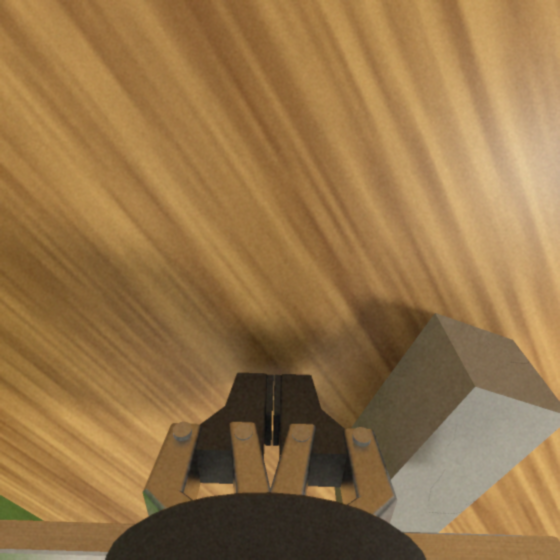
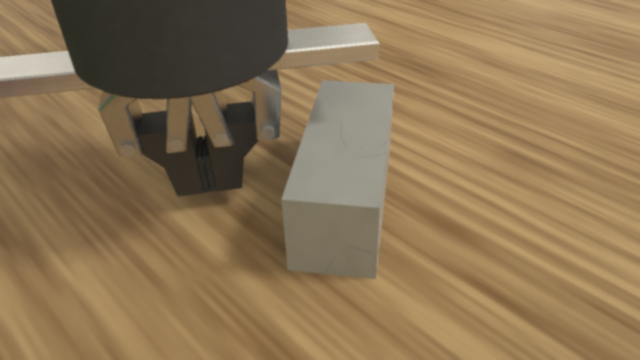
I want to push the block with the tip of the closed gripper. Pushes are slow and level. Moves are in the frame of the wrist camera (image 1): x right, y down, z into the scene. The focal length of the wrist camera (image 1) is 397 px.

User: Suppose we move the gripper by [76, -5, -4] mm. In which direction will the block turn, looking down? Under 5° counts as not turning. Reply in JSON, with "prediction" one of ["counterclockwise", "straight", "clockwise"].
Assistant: {"prediction": "clockwise"}

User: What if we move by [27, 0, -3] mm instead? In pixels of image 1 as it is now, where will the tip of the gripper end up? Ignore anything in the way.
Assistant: [364, 392]
